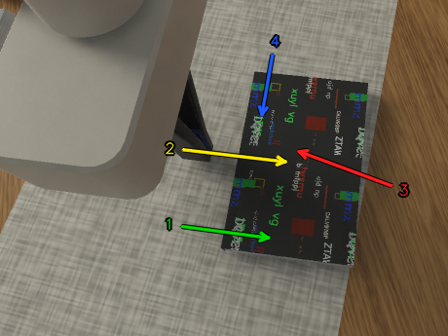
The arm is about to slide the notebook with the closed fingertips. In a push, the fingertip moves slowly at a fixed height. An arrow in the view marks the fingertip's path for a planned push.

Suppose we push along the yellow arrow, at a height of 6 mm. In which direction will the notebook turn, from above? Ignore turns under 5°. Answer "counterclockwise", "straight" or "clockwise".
straight
